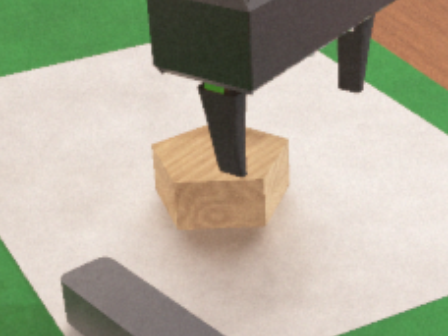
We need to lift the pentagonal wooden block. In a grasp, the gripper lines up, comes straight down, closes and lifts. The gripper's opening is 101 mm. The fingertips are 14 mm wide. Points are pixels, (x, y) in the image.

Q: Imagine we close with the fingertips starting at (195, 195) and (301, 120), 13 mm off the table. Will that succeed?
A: No.
